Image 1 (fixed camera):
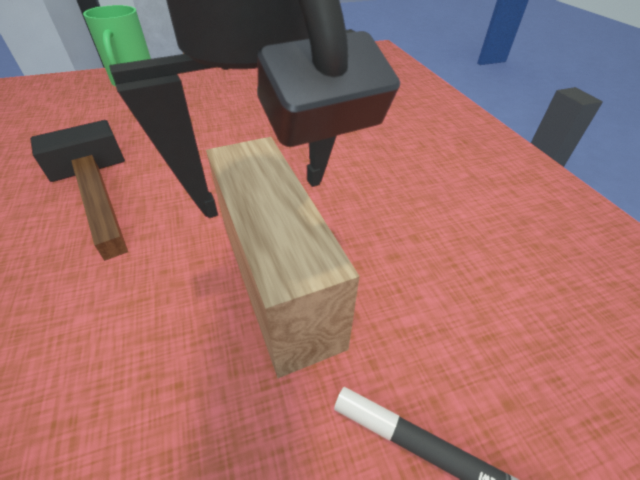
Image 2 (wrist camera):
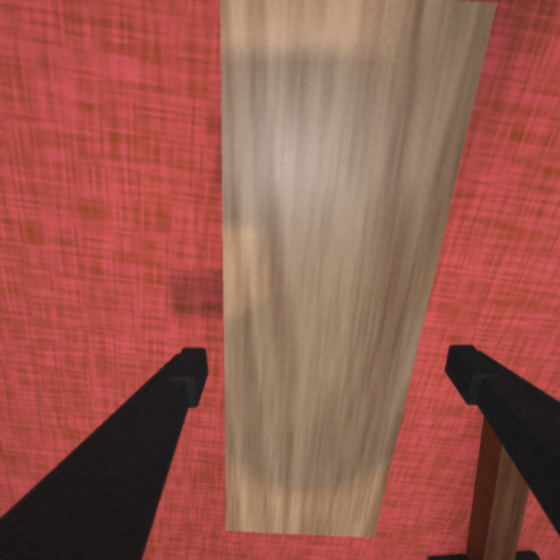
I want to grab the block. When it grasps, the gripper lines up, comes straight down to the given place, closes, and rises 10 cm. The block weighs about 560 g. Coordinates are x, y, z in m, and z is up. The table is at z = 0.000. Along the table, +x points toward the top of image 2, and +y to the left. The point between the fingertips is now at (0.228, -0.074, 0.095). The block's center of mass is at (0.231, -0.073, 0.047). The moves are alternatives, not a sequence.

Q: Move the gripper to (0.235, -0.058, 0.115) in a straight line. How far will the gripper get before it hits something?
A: All the way

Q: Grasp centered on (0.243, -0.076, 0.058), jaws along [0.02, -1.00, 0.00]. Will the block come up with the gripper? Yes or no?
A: Yes

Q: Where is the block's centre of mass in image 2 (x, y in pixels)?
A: (310, 285)

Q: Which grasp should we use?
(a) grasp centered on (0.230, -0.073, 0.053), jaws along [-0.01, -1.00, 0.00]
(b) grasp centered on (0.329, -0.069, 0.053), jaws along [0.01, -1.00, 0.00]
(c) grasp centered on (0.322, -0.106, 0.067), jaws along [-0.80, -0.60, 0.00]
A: (a)

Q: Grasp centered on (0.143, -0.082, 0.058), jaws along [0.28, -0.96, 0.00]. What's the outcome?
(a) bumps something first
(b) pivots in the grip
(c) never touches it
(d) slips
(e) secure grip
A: d
